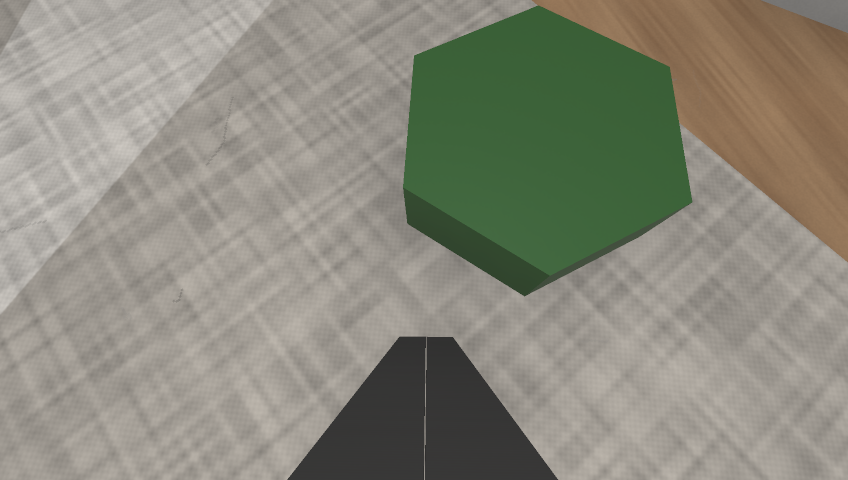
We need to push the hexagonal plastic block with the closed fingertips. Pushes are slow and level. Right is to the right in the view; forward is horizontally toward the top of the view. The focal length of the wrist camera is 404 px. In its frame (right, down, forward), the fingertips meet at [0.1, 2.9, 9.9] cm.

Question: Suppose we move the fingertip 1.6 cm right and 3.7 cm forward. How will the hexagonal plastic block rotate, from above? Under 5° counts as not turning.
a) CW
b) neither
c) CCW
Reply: b

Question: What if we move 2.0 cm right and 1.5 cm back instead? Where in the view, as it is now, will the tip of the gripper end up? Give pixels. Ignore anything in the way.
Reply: [510, 425]
